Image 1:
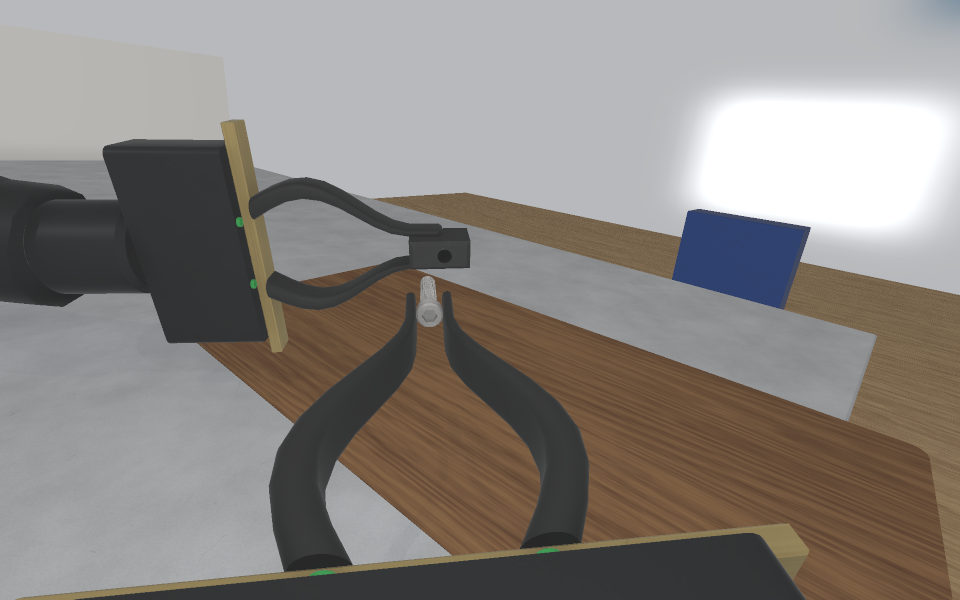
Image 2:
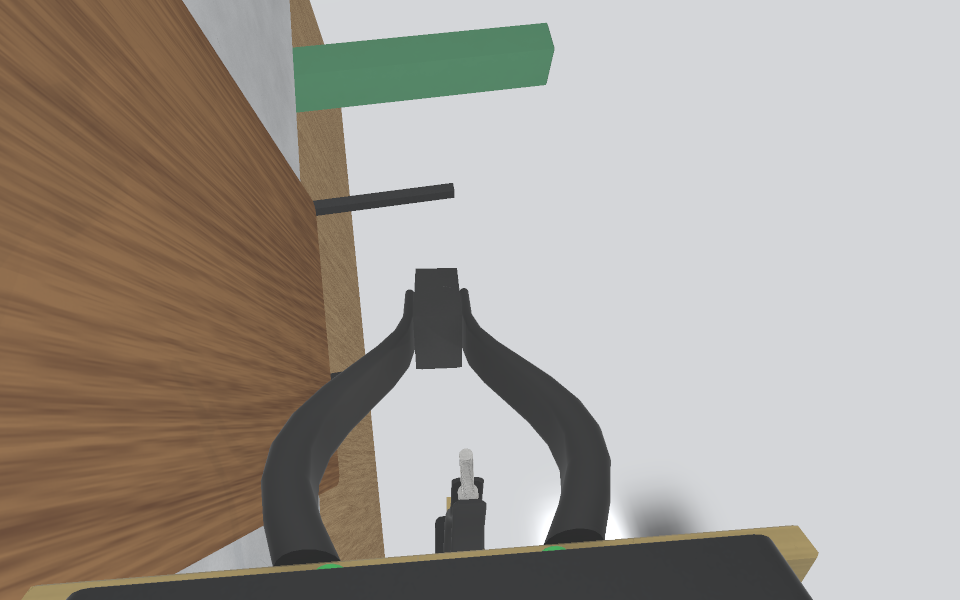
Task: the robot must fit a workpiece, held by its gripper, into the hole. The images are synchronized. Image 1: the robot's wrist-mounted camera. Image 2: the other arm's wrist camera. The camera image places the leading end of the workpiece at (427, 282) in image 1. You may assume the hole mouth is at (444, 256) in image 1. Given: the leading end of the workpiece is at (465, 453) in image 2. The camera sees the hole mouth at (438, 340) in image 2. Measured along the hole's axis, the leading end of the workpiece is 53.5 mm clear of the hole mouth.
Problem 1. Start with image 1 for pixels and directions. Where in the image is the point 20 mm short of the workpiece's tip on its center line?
(428, 303)
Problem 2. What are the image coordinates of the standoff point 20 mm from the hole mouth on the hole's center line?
(446, 271)
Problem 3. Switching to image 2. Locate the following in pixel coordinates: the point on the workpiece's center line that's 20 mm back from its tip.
(467, 483)
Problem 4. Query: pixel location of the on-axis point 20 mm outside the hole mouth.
(439, 380)
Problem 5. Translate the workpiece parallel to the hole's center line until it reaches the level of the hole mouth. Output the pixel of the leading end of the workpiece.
(467, 354)
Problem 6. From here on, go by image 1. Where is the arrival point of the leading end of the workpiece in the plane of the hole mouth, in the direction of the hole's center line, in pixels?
(426, 238)
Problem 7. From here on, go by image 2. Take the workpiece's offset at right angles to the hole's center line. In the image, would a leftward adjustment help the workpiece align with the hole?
Yes
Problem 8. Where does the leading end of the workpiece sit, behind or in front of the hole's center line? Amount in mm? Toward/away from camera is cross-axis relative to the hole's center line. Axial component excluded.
8.8 mm in front
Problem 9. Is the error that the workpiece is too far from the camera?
No
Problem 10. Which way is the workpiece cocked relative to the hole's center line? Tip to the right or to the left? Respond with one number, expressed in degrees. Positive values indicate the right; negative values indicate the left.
-2.5
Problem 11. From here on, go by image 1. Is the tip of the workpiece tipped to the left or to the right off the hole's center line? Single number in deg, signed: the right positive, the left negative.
-0.7
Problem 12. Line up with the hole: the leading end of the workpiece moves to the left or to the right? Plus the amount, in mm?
8.6 mm right
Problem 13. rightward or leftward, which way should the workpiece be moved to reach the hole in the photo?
rightward
